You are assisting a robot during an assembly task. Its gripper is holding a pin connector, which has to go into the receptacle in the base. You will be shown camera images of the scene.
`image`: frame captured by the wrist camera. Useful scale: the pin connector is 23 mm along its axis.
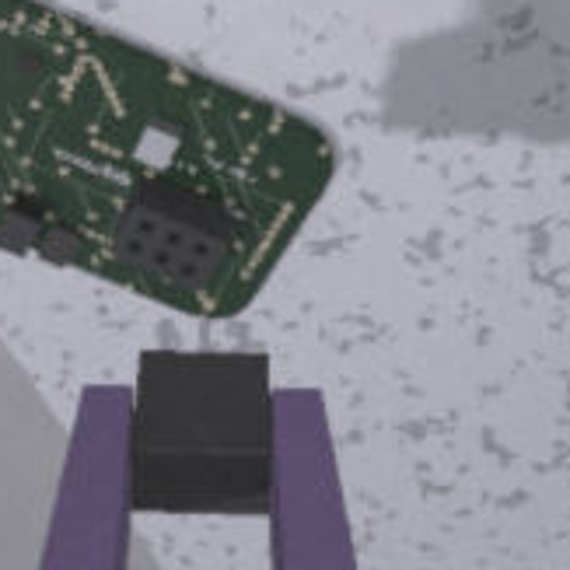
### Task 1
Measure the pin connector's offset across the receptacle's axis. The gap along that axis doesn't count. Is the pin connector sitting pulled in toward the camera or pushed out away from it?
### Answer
Pulled in toward the camera, 18.0 mm.
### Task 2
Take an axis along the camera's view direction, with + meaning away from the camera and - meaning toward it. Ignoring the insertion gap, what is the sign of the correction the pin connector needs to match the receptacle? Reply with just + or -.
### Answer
+
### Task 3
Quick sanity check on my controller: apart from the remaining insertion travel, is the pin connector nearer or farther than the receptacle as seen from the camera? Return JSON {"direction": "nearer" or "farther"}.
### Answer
{"direction": "nearer"}
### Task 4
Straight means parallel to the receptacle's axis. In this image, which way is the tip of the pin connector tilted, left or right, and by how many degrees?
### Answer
Left, 4.8 degrees
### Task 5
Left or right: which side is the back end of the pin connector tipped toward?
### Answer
Right
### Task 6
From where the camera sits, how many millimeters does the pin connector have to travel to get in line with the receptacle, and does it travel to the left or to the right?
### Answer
7.7 mm, to the left
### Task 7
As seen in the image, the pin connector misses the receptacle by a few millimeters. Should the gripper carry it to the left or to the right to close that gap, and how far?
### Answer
To the left, 7.7 mm
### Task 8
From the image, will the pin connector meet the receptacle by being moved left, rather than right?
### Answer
Yes
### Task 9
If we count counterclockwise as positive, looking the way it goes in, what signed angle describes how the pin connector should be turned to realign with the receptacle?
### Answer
-23.5°
